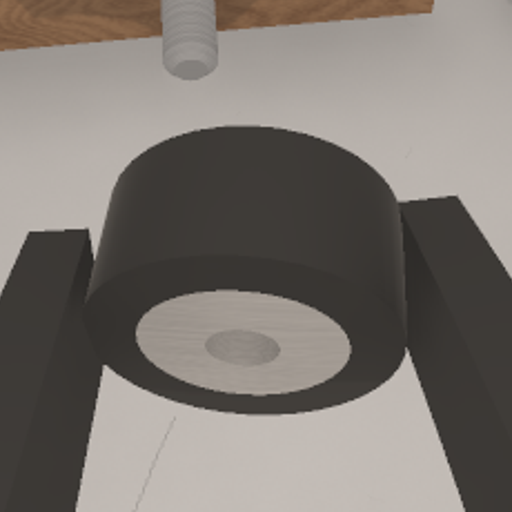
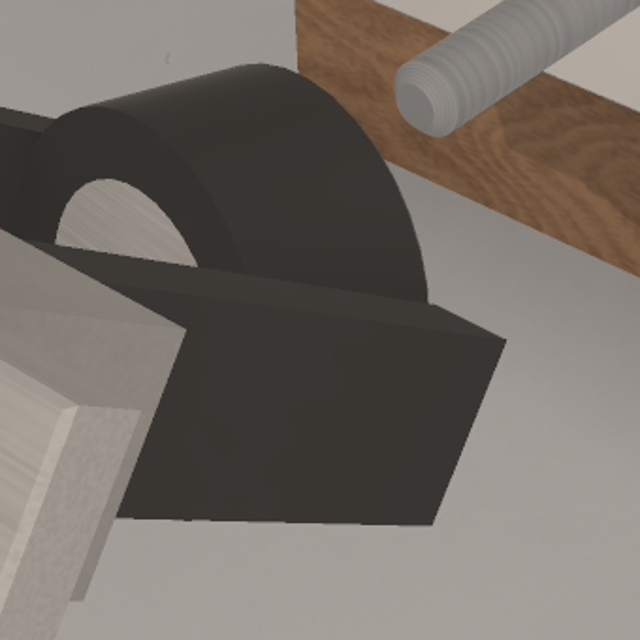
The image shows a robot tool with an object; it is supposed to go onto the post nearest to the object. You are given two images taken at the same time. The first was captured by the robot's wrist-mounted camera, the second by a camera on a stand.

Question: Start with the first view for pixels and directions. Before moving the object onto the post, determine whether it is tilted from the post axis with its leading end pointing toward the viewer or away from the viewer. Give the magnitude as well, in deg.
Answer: 9.9° away
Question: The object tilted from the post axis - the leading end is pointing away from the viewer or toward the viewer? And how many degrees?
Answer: 9.9° away
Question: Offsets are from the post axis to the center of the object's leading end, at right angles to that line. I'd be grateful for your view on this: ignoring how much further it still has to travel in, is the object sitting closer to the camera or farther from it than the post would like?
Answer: farther
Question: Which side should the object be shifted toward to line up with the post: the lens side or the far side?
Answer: the lens side
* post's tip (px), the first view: [191, 70]
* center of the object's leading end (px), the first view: [255, 223]
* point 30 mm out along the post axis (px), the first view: [200, 263]
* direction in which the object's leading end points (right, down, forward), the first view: [0.12, -0.65, 0.75]
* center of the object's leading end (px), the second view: [298, 263]
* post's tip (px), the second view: [414, 106]
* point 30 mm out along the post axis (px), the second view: [196, 249]
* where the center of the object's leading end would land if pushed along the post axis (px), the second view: [471, 146]
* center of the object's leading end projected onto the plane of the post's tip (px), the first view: [241, 73]
